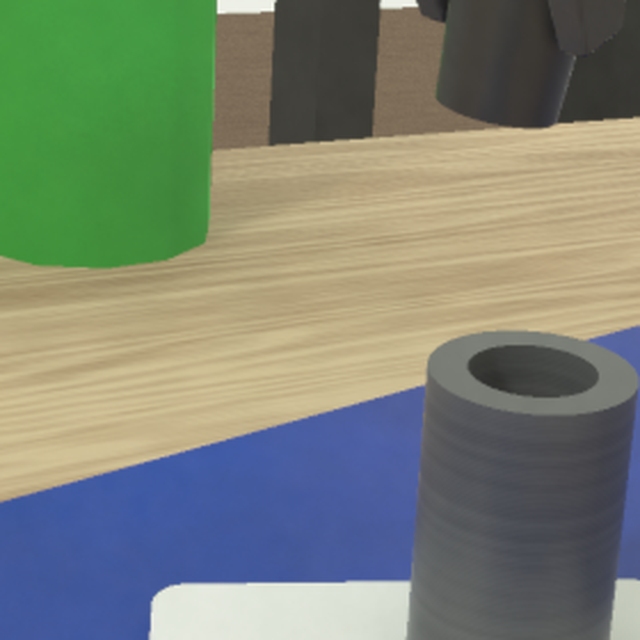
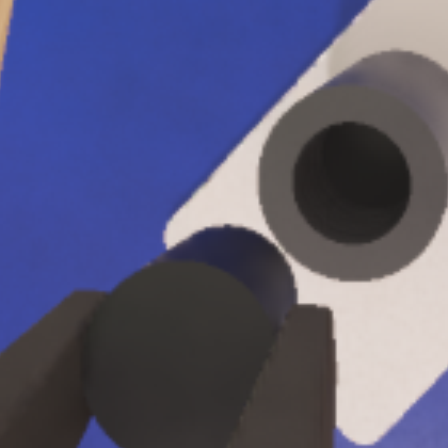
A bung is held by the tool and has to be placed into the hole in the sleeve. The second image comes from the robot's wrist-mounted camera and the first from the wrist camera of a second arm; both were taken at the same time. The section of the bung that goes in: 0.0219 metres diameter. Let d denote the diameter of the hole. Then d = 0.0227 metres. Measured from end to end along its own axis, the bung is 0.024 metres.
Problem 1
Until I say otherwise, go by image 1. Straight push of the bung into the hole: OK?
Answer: No. Swing the bung's tail end 7.2° left, pivoting on its leading end. Shift the bung 10 mm right and 1 mm toward the camera. Then guide it straight in.
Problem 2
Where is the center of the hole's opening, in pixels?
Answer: [533, 370]
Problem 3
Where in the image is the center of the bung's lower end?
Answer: [496, 108]
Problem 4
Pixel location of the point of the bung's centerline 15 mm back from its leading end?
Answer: [515, 20]
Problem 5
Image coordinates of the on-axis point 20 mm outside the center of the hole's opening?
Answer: [543, 260]
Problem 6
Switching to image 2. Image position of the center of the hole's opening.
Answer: [351, 183]
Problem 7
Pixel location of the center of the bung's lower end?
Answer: [225, 299]
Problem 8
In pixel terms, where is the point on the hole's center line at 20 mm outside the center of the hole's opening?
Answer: [326, 214]
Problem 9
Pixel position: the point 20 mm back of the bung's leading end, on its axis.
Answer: [188, 349]
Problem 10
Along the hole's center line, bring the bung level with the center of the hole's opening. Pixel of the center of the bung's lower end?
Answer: [305, 209]
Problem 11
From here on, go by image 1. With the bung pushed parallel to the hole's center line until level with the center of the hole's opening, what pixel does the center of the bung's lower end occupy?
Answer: [474, 362]
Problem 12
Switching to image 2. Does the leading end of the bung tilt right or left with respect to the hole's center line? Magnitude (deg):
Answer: left, 6.1°
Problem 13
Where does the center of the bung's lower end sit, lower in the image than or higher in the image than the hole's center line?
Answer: lower
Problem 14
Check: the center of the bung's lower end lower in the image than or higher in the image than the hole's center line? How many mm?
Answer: lower, 5 mm
